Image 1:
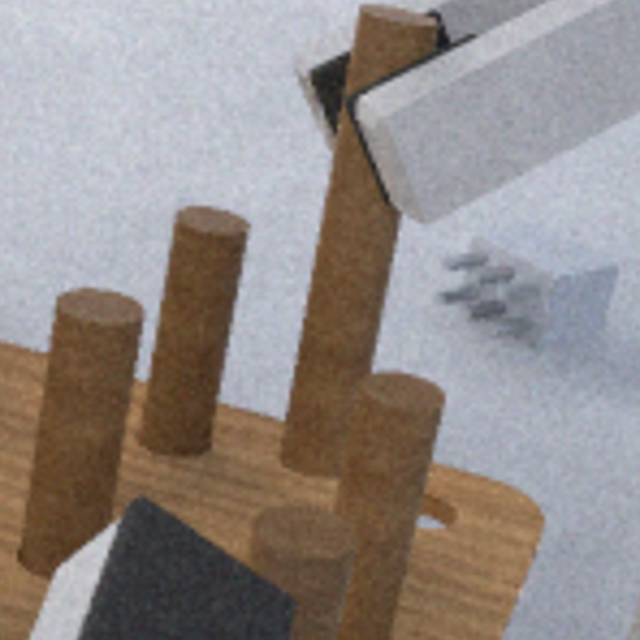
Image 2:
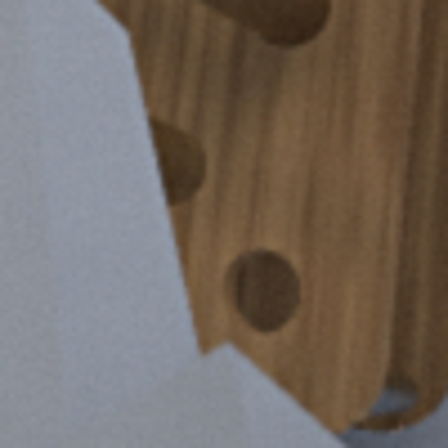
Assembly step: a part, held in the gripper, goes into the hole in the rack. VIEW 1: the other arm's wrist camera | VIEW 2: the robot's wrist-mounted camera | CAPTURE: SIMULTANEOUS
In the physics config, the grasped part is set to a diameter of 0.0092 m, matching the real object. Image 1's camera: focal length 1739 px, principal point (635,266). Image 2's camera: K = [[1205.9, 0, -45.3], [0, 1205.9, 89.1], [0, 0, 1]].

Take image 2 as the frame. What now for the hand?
Move the part 12 mm toward the bottom of the picture and 11 mm nearer to the camera. Then guide it straight in.
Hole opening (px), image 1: (421,509)
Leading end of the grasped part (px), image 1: (316,462)
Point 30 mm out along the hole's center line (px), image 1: (469,300)
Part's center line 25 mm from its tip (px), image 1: (351,274)
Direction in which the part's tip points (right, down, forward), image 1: [-0.22, 0.93, 0.29]
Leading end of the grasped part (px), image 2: (170,167)
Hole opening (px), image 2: (260,291)
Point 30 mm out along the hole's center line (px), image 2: (132,273)
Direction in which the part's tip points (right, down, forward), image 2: [0.57, 0.21, 0.79]
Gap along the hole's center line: 7 mm
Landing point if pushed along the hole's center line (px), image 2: (198,175)
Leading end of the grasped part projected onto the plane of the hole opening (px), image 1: (305,514)
